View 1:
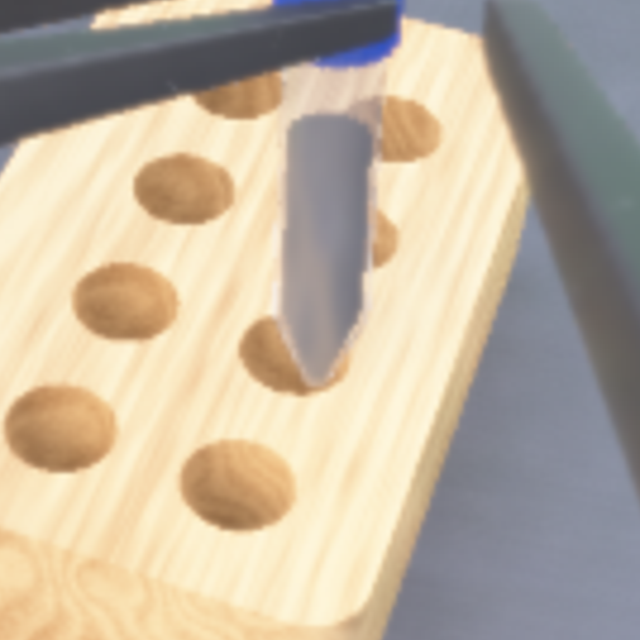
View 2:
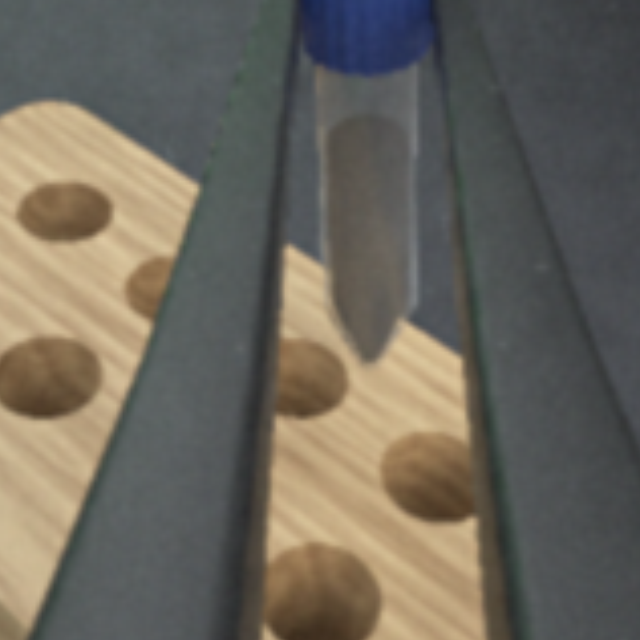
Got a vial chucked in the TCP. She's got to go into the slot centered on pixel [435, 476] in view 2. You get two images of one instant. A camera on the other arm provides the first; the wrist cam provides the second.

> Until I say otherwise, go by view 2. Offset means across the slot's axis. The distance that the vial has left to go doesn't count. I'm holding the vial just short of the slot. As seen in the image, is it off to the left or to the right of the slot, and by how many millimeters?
To the left, 10 mm
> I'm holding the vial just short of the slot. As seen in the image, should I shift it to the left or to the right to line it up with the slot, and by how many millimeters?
To the right, 10 mm
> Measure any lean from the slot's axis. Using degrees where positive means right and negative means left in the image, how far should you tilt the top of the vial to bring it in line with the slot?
9°
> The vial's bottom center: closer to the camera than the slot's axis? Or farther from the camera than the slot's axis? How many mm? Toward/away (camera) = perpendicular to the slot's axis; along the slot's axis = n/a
9 mm farther
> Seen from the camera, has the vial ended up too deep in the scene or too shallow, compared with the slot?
Too deep
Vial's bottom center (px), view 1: [316, 379]
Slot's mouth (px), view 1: [238, 484]
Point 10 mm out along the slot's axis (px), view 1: [245, 420]
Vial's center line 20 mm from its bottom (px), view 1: [325, 222]
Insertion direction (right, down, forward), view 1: [-0.01, 0.74, 0.67]
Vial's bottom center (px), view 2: [370, 362]
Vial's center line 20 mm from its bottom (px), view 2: [368, 221]
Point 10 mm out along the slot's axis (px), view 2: [452, 410]
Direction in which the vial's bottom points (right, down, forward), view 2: [0.00, 0.86, 0.51]
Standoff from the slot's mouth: 4 mm
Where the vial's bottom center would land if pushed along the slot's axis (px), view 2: [364, 390]
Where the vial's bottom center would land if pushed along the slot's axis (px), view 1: [312, 407]
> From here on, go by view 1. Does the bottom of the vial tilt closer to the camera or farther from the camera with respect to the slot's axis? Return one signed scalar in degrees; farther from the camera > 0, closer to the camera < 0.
-8
